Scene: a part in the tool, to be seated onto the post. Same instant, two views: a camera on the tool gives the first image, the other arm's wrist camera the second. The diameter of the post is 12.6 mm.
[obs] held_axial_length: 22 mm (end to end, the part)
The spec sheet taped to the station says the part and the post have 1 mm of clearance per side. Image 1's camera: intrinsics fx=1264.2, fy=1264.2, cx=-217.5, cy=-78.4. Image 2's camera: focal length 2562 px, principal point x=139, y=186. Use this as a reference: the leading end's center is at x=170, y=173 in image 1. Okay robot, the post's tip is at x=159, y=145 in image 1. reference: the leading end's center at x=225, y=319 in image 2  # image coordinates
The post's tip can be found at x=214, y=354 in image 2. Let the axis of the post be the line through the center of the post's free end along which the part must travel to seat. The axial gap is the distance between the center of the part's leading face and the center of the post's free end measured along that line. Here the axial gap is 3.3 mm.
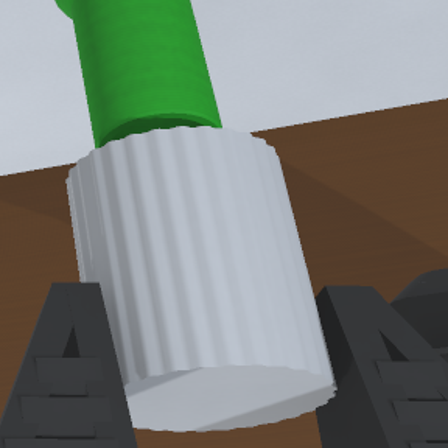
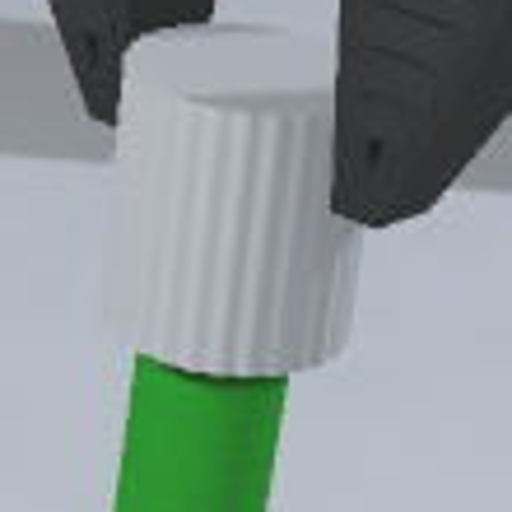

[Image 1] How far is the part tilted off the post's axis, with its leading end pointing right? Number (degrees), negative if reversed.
1
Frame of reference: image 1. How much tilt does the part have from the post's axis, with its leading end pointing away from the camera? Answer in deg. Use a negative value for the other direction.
-4
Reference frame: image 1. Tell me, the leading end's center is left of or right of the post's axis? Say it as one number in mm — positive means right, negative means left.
0.5
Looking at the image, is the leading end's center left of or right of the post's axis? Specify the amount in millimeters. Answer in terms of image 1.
0.5 mm right
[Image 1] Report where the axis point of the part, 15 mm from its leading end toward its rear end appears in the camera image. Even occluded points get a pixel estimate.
x=200, y=325
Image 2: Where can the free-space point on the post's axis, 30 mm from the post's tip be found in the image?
x=268, y=0
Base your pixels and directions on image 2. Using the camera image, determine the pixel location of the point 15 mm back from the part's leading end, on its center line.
x=245, y=147
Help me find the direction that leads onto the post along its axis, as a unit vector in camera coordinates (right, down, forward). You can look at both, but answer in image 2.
[-0.13, 0.93, 0.34]
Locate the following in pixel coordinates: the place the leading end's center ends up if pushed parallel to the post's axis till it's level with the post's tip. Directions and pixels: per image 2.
x=219, y=356
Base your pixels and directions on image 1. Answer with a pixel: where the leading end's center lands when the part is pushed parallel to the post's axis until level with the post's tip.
x=164, y=144
